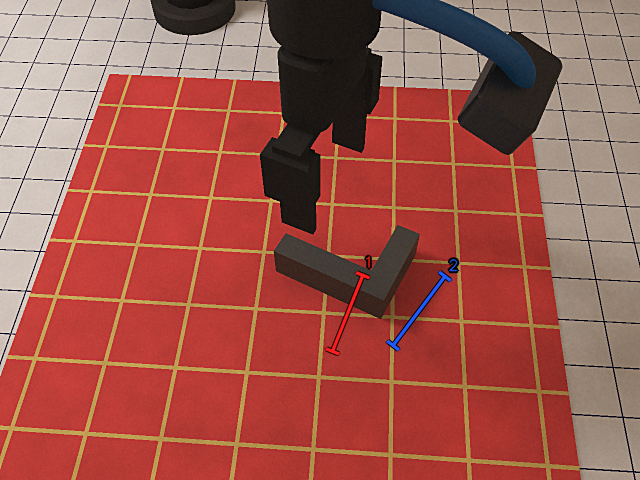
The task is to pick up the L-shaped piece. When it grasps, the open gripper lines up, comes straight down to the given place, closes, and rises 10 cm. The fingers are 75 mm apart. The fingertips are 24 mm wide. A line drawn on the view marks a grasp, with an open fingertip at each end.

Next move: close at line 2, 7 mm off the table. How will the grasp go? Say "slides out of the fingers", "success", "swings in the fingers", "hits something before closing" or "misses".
misses

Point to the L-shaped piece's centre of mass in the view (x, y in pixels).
[354, 271]
